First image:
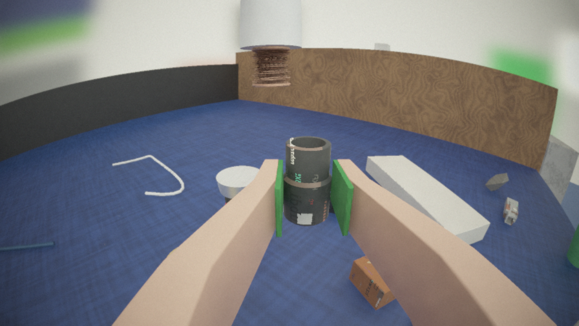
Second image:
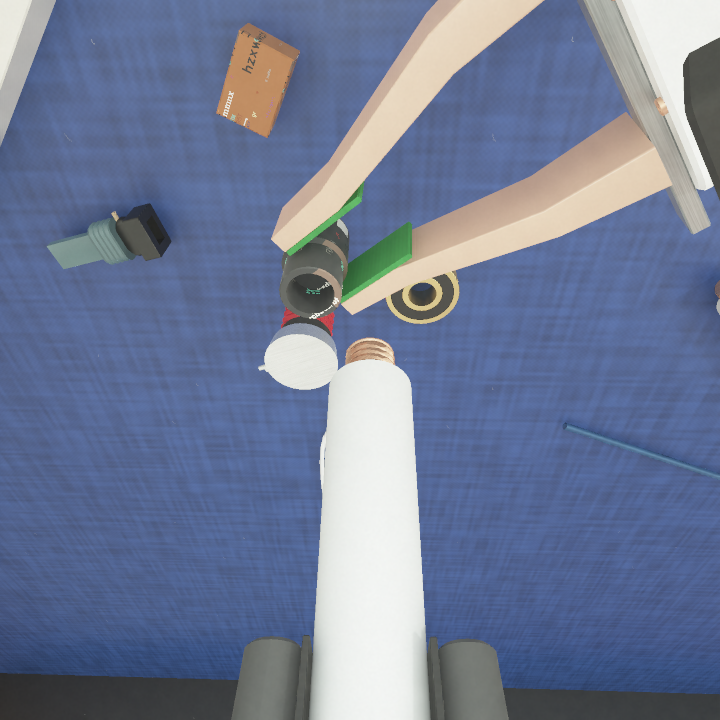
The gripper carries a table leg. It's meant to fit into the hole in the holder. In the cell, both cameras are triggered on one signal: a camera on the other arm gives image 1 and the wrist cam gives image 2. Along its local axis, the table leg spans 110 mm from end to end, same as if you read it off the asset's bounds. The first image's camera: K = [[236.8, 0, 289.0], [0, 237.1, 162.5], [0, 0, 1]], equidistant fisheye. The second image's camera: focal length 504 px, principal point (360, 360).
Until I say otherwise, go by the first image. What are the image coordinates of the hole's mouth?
(308, 142)

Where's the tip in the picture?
(271, 86)

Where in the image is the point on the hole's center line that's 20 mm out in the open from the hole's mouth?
(309, 102)

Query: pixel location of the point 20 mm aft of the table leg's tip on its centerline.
(270, 37)

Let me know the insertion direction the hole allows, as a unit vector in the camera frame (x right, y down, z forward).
[0.00, 0.92, 0.39]

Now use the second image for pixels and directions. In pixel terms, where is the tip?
(370, 354)

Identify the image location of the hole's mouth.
(310, 294)

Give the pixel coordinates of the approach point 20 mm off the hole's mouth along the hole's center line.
(305, 329)

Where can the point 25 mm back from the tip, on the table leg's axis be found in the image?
(370, 412)

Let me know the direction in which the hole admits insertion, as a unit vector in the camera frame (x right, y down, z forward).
[0.02, -0.67, 0.74]

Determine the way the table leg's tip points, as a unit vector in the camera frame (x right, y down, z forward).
[0.02, -0.67, 0.74]

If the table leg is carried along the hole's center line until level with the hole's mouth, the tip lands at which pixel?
(370, 302)

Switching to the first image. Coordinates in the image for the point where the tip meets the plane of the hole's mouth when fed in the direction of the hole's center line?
(272, 152)

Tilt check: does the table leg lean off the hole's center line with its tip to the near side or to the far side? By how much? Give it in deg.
0.0°

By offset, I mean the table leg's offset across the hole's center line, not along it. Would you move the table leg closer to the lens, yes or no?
No

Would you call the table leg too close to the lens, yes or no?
Yes

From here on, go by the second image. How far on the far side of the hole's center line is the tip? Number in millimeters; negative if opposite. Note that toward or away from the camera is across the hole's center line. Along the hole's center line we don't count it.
1.6

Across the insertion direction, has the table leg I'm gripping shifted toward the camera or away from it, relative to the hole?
It has shifted away from the camera.
